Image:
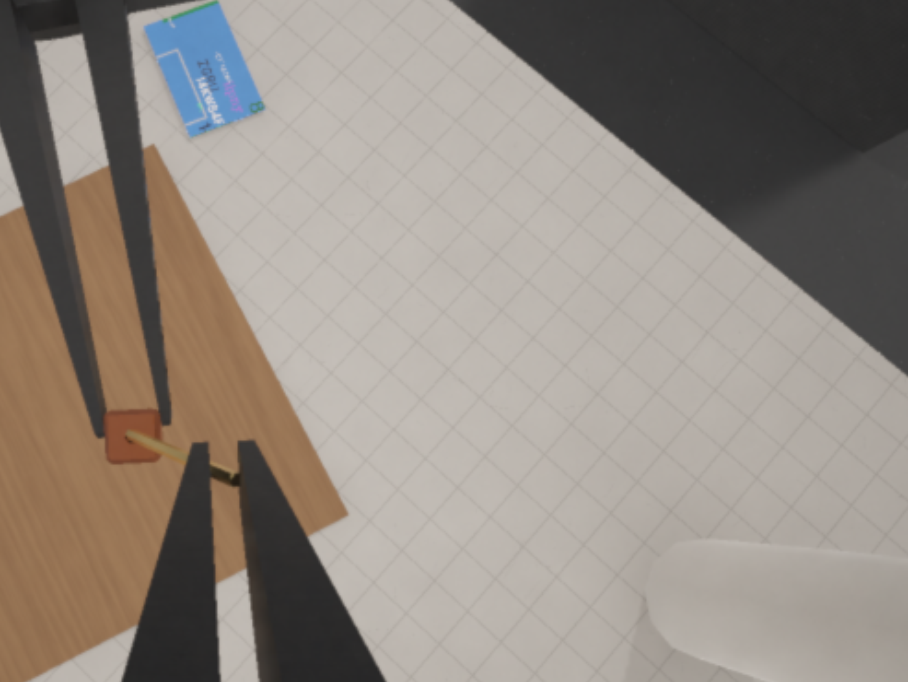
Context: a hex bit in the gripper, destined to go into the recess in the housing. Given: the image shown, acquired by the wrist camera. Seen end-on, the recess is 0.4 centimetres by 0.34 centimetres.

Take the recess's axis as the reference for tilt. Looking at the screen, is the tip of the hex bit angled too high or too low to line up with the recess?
Too high
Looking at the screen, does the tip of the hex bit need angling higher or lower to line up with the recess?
Lower
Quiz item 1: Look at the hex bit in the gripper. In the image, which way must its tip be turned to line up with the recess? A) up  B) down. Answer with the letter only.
B
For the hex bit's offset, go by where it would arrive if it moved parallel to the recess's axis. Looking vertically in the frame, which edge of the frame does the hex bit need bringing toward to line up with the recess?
The bottom edge
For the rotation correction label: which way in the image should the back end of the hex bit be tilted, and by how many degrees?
Left, 21°
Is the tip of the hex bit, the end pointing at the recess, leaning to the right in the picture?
No
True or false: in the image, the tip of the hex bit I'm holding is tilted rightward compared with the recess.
False
